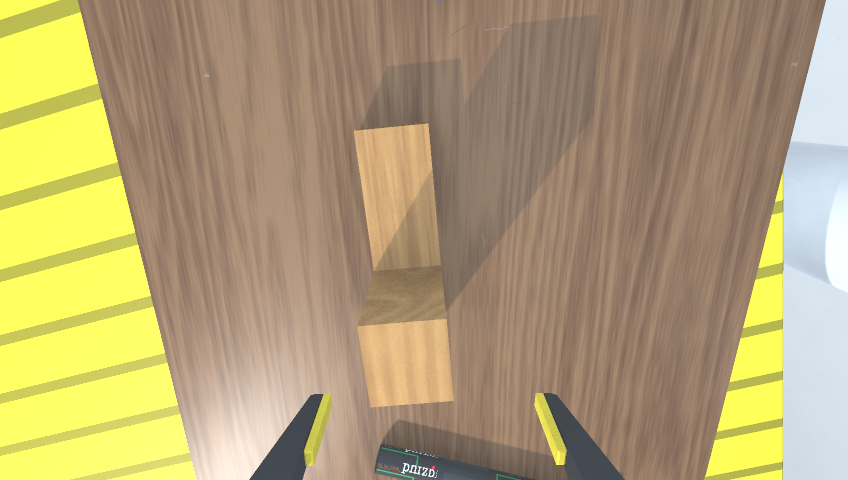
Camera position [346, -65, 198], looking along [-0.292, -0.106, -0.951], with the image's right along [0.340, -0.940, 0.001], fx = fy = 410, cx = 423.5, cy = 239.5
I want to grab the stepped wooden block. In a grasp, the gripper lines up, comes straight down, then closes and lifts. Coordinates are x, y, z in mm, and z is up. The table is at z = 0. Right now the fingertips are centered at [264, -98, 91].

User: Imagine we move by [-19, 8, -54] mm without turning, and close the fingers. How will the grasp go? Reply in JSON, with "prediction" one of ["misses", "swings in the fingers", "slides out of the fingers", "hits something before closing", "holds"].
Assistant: {"prediction": "holds"}

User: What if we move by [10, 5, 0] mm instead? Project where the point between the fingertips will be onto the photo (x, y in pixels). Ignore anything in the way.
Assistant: [429, 367]

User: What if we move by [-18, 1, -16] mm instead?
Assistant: [413, 406]

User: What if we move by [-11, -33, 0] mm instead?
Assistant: [515, 452]

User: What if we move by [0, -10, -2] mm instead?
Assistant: [462, 403]

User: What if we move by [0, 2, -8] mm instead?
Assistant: [426, 380]

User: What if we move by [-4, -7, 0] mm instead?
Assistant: [449, 413]
